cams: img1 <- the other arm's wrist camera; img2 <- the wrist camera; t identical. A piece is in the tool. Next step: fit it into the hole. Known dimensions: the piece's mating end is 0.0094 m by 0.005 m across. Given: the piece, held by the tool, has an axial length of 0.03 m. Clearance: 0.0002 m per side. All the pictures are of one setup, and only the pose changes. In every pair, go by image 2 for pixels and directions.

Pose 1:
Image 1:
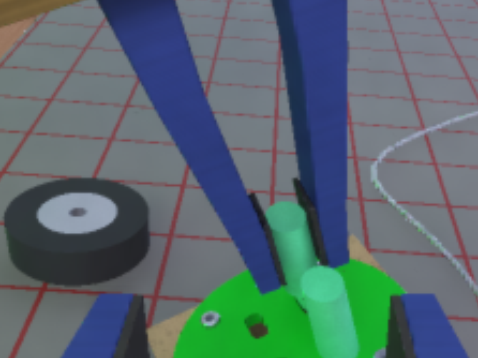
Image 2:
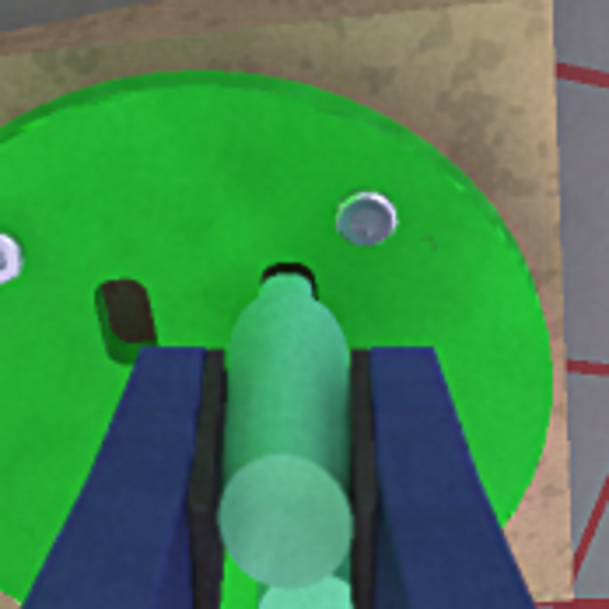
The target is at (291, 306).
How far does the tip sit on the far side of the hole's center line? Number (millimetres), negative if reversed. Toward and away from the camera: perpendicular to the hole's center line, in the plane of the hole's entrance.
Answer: 0

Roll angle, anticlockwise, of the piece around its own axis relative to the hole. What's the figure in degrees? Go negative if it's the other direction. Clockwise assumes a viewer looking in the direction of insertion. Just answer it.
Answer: 0

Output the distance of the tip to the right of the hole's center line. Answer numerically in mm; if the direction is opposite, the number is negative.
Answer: 0

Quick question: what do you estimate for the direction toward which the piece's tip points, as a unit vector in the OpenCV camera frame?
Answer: [-0.01, -0.50, 0.87]

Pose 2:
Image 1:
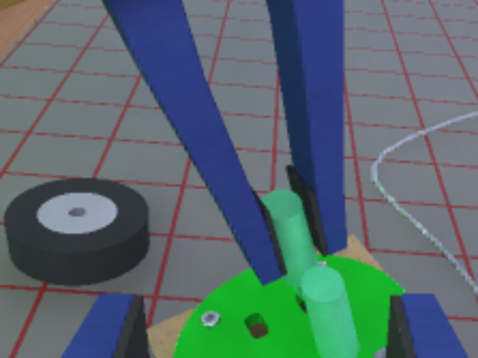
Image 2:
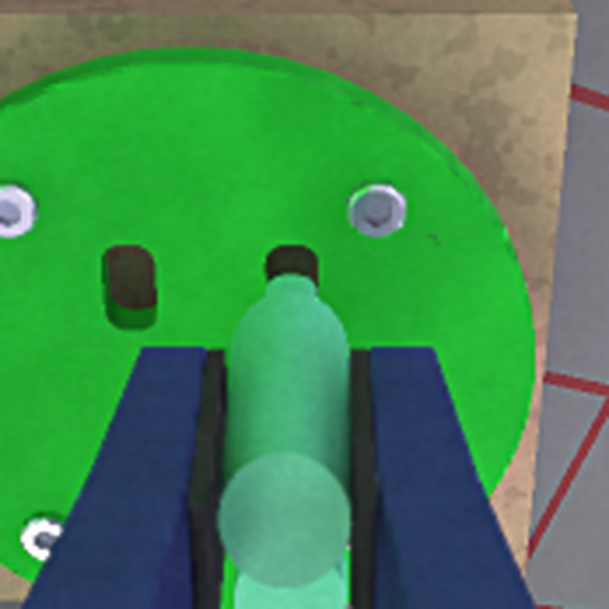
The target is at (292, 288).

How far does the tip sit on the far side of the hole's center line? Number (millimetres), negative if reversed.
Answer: 0

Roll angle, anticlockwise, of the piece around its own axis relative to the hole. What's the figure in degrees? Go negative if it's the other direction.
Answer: 0

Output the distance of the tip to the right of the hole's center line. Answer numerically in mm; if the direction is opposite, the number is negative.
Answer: 0

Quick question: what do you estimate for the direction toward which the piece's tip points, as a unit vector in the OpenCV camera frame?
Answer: [0.00, -0.49, 0.87]

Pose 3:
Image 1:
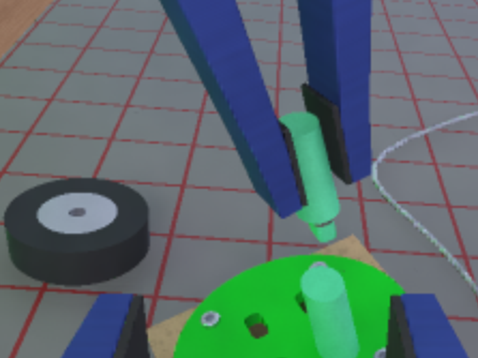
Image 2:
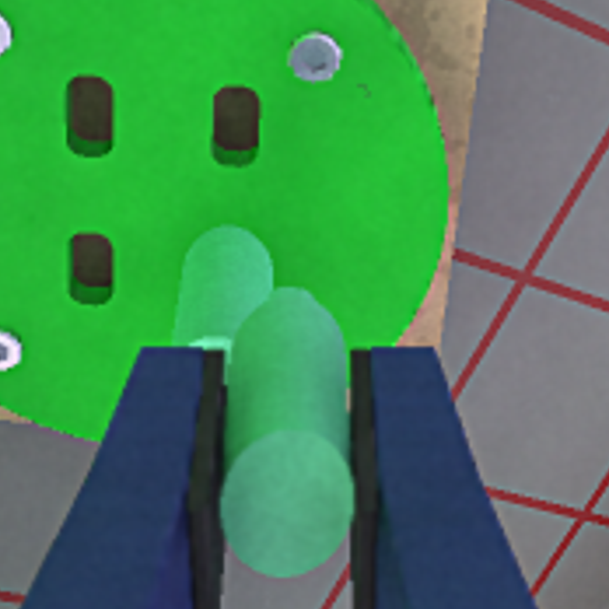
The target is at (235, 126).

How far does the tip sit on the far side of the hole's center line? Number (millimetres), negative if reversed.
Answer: 8

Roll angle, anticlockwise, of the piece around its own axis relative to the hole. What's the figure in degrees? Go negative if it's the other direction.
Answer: -3

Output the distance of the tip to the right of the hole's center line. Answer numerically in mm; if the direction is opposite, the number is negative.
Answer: 7

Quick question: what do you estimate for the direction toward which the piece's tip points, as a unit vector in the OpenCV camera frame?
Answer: [-0.02, -0.40, 0.92]
